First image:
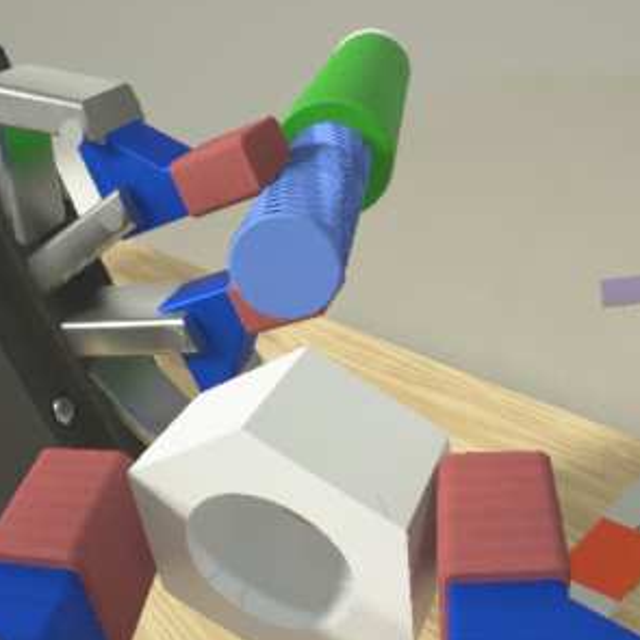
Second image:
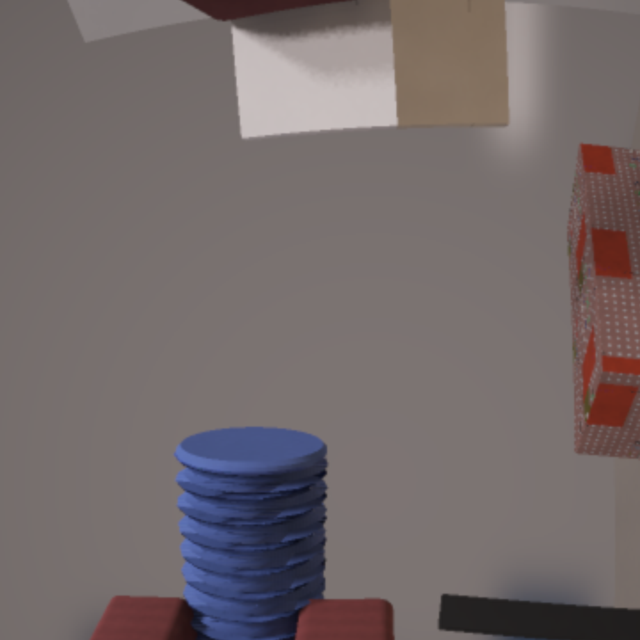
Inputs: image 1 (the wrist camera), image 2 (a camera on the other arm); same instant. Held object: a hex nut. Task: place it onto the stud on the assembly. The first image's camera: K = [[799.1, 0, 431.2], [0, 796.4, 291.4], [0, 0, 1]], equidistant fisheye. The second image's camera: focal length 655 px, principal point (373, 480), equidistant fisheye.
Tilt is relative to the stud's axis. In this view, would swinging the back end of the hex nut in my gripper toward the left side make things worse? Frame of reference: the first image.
Yes
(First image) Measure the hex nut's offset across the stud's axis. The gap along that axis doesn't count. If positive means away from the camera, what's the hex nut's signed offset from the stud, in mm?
+4 mm
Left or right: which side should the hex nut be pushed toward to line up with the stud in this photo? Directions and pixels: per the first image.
left
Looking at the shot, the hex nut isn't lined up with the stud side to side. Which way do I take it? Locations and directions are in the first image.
Left
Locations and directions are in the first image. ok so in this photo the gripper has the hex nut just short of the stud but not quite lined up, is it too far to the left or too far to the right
too far to the right
